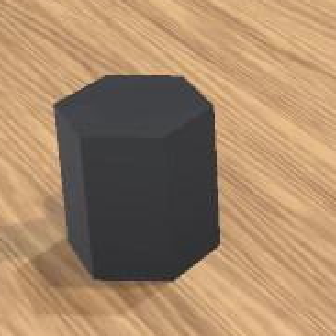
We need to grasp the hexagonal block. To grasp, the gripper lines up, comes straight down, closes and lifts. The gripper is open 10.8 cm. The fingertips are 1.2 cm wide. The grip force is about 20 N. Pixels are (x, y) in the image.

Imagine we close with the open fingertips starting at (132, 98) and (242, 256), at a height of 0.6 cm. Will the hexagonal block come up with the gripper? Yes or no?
No
